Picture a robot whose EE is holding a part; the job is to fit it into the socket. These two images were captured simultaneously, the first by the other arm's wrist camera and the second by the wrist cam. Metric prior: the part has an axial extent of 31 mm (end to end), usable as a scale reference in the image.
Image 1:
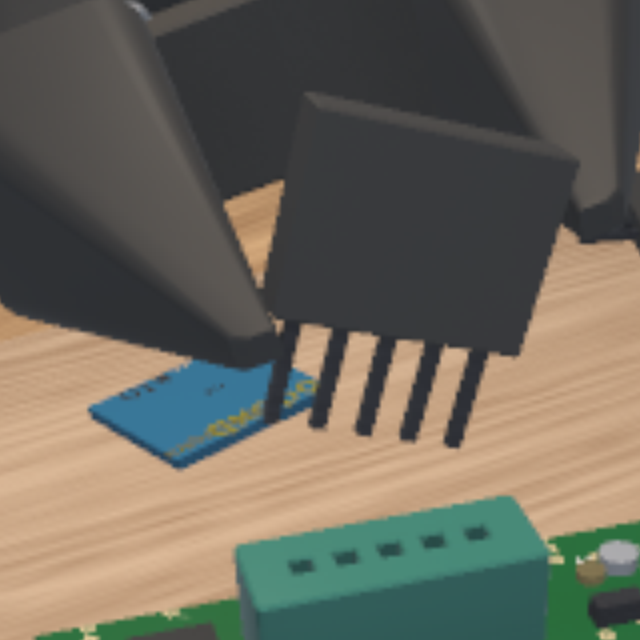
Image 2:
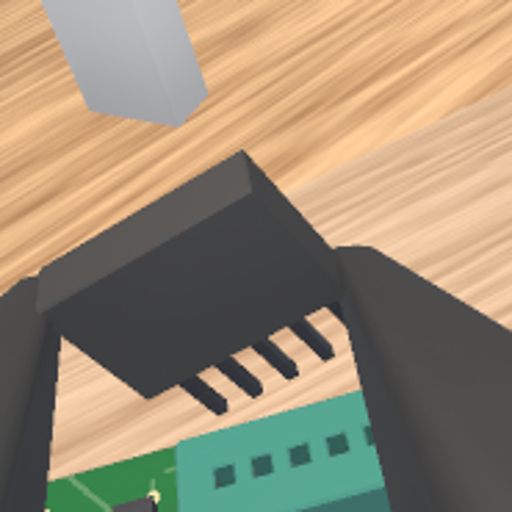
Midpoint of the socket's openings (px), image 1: (390, 548)
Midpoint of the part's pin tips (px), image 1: (362, 433)
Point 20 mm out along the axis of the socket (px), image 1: (385, 386)
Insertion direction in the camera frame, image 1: [0.05, 0.76, 0.65]
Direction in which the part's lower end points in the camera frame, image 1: [-0.23, 0.83, 0.51]
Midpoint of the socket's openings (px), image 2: (299, 453)
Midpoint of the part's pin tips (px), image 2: (292, 372)
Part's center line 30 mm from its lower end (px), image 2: (144, 238)
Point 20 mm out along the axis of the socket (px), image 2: (260, 352)
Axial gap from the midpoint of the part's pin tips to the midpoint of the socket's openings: 15.1 mm
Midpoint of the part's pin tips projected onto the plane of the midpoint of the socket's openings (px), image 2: (319, 447)
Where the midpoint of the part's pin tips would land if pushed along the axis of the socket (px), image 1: (366, 553)

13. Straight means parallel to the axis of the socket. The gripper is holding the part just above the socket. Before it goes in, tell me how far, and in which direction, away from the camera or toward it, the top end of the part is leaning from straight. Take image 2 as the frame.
2 degrees, toward the camera

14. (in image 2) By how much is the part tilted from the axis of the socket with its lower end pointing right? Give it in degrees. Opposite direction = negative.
19

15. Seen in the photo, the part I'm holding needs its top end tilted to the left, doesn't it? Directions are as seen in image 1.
Yes

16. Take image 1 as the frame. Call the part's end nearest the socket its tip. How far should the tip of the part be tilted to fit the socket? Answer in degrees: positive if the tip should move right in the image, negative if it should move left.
+16°
